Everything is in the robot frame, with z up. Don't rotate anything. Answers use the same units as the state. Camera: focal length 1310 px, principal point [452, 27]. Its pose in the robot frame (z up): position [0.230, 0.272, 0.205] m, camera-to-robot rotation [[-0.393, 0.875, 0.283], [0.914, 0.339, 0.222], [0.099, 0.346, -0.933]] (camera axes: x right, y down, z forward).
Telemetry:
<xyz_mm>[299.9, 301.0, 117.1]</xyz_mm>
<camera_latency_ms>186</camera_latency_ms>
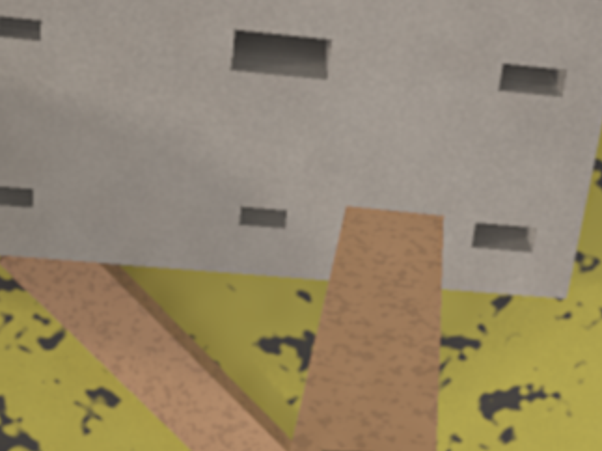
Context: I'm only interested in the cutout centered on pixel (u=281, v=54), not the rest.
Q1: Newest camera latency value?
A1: 186 ms

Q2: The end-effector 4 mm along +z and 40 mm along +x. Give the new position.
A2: [339.9, 301.0, 121.1]
